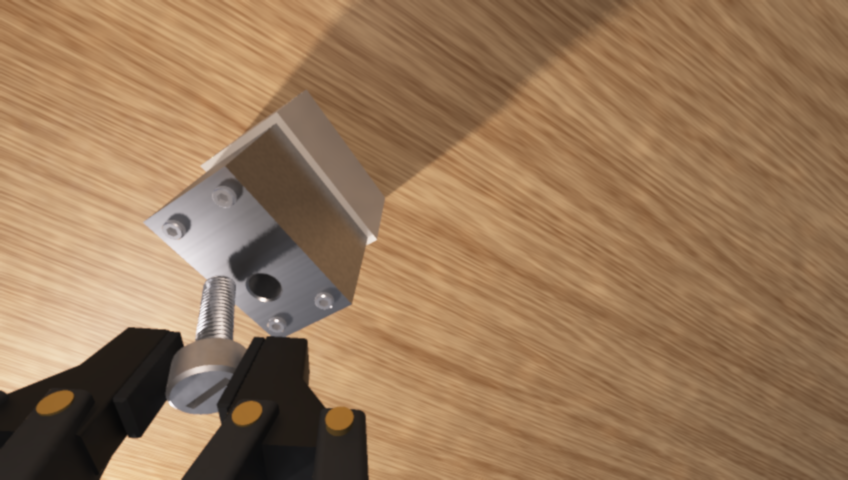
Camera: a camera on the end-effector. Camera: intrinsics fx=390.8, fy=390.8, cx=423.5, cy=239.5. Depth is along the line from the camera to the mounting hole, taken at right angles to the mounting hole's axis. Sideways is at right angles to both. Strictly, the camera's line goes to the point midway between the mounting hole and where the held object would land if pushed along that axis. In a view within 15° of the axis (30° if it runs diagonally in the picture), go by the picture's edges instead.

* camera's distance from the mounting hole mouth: 11.8 cm
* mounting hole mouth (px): (264, 287)
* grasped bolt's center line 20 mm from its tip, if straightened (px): (180, 341)
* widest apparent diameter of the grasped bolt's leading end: 32 px
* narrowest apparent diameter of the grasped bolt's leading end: 22 px
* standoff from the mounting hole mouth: 2.7 mm
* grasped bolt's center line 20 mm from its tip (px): (214, 341)
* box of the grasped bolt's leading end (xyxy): [203, 274, 235, 296]
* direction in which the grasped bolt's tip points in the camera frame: [-0.34, -0.55, 0.76]

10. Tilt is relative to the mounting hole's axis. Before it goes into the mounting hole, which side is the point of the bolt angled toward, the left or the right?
It's angled toward the left.

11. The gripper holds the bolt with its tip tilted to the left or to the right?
The tip is tilted to the left.
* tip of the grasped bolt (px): (219, 285)
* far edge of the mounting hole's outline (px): (257, 297)
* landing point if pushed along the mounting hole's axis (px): (224, 279)
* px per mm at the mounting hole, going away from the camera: 2.7
